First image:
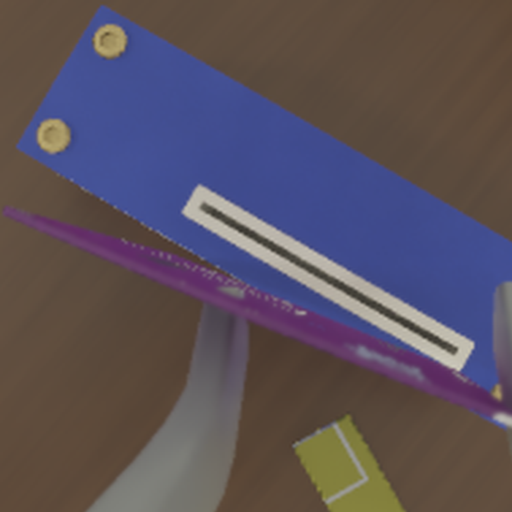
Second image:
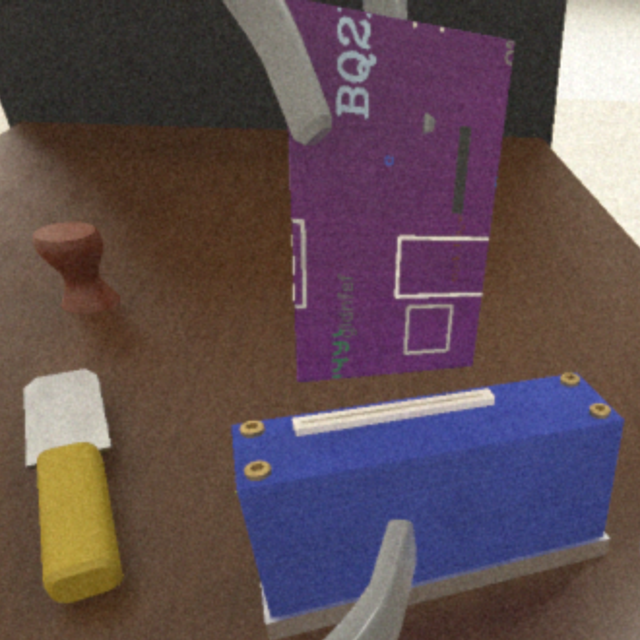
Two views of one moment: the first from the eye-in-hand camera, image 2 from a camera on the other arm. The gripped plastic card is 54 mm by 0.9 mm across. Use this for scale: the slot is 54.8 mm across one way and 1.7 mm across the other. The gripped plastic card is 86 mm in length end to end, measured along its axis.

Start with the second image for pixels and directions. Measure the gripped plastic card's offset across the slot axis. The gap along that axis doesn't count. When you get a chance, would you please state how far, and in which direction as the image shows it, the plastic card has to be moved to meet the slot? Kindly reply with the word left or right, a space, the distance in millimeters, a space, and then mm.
right 1.3 mm

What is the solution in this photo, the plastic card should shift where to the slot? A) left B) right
B

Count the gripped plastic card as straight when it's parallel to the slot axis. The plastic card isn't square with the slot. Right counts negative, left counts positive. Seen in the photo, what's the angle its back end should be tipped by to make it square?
6.5°

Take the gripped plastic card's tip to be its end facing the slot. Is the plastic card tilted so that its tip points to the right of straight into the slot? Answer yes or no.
no

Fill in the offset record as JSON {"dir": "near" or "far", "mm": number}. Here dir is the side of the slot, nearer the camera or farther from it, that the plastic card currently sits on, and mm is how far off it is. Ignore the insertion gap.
{"dir": "far", "mm": 6.8}

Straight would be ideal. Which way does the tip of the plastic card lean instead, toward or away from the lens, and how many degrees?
Toward the lens, 1.6°

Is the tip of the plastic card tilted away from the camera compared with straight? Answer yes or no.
no

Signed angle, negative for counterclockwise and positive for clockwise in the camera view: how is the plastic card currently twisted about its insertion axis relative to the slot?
-7.8°

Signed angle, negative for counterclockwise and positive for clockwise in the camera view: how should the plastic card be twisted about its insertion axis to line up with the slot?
7.8°

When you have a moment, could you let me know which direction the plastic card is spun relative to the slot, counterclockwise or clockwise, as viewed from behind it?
Counterclockwise

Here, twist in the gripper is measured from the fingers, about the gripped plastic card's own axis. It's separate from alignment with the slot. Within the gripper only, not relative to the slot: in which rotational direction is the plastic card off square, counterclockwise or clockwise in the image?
Clockwise

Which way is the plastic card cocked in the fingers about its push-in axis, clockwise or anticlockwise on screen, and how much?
clockwise, 23.0°

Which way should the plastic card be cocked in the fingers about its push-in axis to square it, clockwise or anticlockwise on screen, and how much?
anticlockwise, 23.0°
